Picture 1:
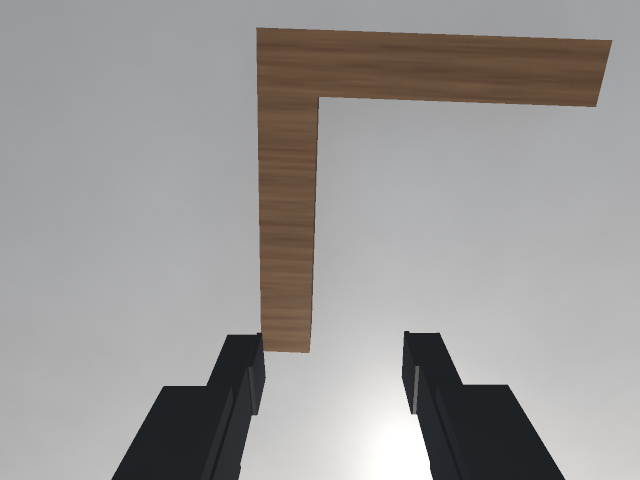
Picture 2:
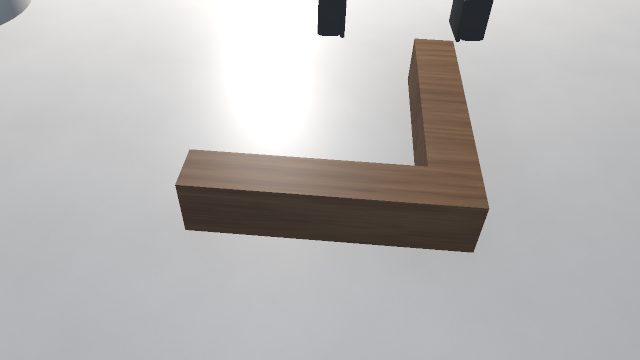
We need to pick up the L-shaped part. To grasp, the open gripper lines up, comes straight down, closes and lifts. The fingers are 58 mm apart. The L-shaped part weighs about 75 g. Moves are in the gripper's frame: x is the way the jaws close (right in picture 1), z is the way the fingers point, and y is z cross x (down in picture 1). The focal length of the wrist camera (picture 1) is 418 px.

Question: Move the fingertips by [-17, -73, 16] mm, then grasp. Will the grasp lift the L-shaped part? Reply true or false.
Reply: true
